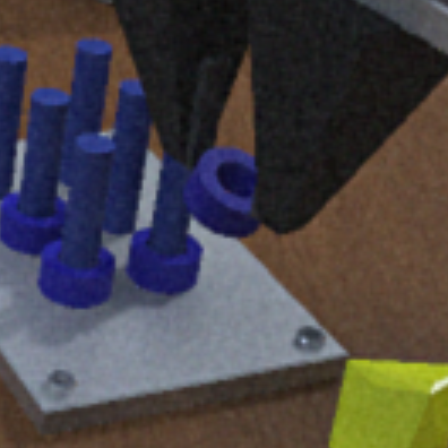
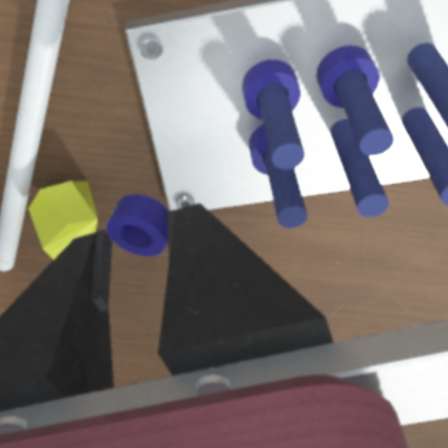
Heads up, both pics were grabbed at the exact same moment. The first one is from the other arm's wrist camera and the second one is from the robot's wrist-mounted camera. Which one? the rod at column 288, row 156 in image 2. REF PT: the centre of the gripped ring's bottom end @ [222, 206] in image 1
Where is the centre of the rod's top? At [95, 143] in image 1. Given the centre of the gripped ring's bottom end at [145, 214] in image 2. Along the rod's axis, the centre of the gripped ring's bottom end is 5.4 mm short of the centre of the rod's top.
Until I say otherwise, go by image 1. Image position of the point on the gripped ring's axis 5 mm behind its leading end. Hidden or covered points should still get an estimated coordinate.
[234, 186]

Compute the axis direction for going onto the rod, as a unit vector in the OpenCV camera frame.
[-0.04, 0.84, 0.54]

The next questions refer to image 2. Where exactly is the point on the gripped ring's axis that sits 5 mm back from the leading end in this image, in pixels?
[138, 230]

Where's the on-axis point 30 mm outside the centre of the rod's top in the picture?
[315, 254]

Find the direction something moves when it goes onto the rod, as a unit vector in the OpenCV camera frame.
[0.01, -0.68, 0.73]

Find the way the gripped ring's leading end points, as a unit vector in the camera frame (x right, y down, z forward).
[0.34, -0.74, 0.58]

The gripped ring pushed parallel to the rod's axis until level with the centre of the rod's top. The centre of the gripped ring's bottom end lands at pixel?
[145, 199]

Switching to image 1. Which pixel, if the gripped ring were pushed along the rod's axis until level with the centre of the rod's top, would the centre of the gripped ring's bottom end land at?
[217, 234]

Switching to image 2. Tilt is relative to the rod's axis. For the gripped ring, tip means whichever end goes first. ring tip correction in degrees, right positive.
-20

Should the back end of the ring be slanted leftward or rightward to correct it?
It should be slanted rightward.

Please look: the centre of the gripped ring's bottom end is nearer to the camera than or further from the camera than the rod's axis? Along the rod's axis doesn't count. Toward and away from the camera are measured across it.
Further

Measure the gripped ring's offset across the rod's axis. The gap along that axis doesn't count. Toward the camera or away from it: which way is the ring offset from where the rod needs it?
Away

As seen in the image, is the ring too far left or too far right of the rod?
Too far left

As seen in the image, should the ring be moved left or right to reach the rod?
Right

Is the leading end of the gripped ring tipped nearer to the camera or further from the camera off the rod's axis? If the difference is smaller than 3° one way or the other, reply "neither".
Nearer

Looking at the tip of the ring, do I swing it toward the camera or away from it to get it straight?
Away

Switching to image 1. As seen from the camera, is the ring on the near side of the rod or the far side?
near

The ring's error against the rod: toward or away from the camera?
Toward

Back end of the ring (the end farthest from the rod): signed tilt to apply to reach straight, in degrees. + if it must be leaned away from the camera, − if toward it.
15°

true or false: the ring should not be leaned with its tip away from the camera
true
